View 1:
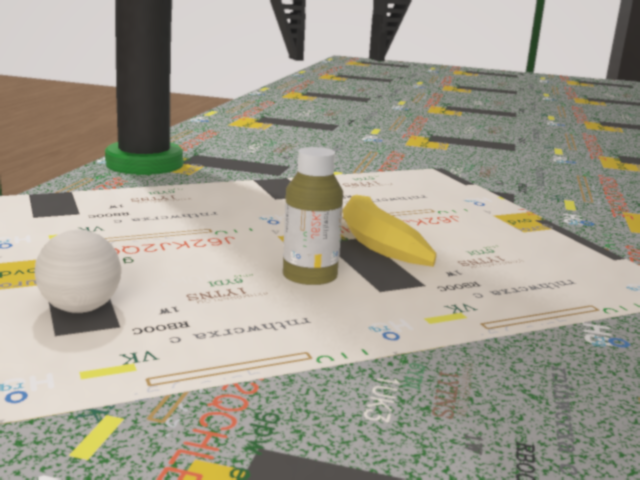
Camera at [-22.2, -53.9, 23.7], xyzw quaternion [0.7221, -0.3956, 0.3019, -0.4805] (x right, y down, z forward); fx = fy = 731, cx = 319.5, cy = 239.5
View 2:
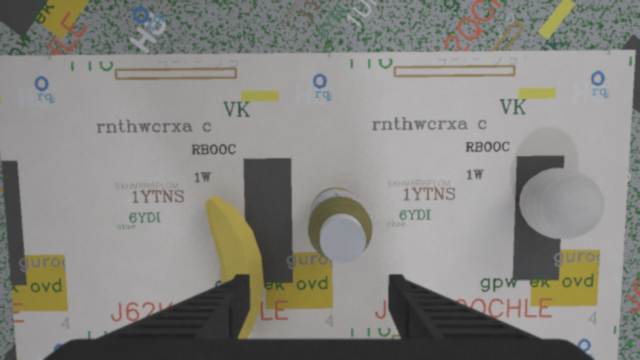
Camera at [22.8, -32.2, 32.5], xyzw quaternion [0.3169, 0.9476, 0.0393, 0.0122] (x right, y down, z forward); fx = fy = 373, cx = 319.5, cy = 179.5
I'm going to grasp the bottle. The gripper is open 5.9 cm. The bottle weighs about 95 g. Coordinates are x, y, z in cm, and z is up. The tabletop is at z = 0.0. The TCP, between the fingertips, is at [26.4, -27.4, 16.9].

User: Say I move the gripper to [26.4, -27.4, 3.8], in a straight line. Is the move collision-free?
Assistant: No.

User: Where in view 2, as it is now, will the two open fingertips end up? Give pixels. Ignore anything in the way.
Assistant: [281, 227] and [357, 227]

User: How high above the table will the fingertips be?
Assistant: 3.8 cm
